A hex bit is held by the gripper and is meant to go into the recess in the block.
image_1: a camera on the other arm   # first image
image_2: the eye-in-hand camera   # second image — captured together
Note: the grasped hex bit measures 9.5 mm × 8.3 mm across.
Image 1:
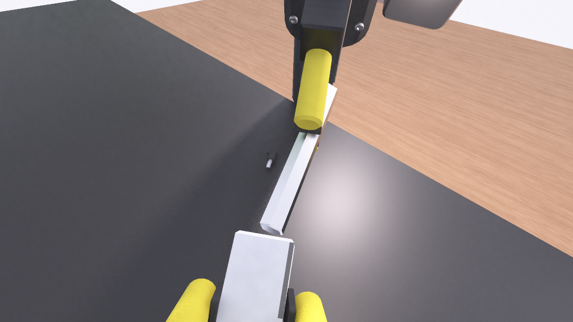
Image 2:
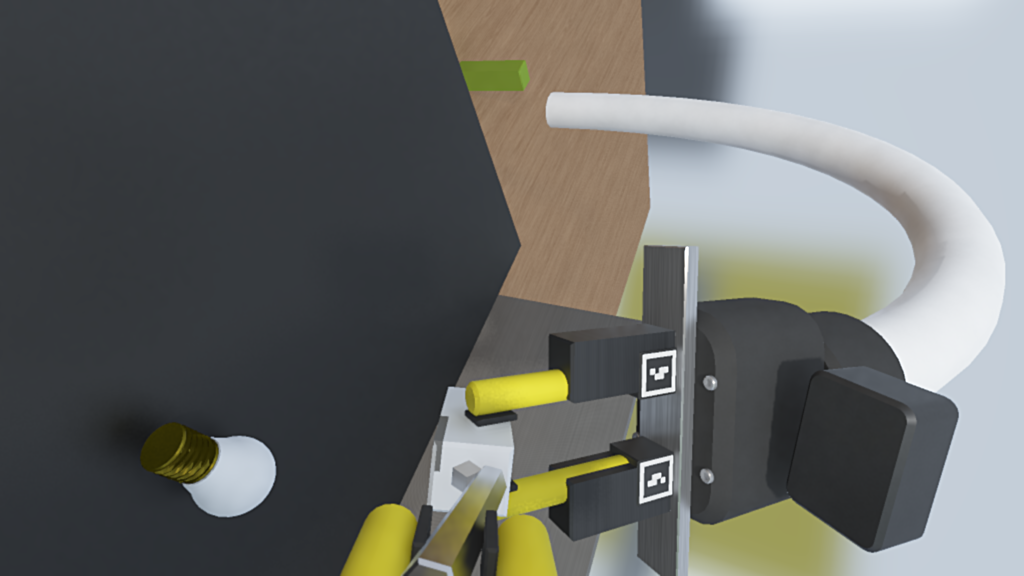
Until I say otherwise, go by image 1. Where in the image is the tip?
(270, 230)
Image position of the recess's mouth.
(270, 238)
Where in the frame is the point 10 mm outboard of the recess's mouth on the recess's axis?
(275, 212)
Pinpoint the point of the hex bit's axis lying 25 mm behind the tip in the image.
(295, 171)
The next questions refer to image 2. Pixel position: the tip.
(490, 482)
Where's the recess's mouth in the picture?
(467, 477)
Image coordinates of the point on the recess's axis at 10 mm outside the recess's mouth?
(465, 493)
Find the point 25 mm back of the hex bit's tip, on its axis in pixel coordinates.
(476, 506)
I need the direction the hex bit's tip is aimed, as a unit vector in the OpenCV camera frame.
[0.08, 0.15, 0.99]
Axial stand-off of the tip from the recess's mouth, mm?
2 mm
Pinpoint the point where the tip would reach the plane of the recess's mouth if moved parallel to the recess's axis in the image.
(490, 478)
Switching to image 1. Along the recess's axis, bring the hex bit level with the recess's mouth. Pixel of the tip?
(269, 236)
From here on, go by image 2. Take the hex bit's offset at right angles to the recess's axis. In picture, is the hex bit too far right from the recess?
Yes
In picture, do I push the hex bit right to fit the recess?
No
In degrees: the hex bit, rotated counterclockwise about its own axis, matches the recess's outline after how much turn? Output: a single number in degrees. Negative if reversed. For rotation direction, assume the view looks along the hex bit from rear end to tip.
-23
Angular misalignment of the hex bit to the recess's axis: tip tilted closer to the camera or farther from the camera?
farther
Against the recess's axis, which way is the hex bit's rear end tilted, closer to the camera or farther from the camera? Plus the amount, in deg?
12 deg closer
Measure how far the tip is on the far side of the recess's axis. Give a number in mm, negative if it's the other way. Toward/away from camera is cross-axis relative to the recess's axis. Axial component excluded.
0
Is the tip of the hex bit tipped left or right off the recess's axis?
right
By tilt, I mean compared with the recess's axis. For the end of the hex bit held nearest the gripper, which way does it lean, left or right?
left
